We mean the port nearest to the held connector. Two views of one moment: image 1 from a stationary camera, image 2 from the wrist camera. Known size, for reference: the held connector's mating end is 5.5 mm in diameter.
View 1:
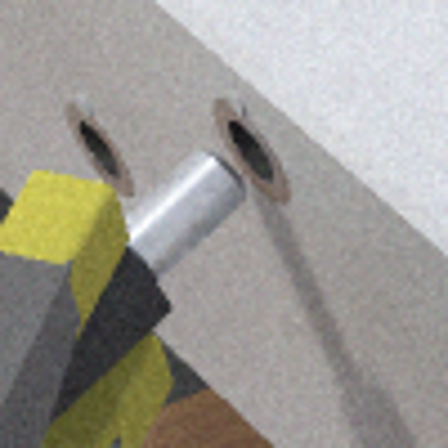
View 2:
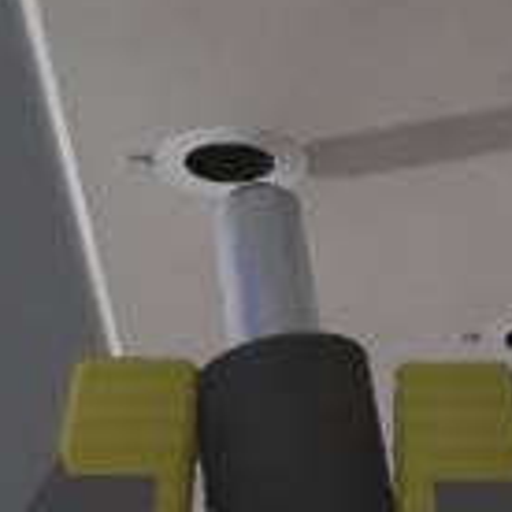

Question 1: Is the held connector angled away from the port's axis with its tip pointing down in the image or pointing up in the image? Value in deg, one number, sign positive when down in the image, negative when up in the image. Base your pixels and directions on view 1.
-9.5
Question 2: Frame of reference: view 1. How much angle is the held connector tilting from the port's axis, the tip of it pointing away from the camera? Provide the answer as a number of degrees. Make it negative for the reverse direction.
-4.9
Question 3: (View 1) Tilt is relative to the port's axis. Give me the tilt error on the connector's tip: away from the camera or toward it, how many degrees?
Toward the camera, 4.9°
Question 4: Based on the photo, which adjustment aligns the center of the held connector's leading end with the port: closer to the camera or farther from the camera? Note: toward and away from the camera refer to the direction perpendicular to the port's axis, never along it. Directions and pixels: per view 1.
Closer
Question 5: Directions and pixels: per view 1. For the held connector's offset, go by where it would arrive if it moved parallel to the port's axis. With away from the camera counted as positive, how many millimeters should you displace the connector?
-2 mm
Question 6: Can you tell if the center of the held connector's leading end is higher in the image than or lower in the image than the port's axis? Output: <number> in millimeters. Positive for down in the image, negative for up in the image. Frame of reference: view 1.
0
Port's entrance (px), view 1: (251,151)
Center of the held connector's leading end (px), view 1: (227,168)
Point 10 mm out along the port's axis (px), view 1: (146,220)
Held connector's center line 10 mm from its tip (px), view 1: (134,255)
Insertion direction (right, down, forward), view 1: [0.73, -0.54, 0.42]
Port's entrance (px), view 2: (229,162)
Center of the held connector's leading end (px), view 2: (255,198)
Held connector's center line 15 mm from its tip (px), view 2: (291,446)
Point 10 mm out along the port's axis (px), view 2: (221,325)
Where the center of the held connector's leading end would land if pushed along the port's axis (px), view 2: (256,172)
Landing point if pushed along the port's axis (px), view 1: (245,156)
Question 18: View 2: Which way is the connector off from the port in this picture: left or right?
right
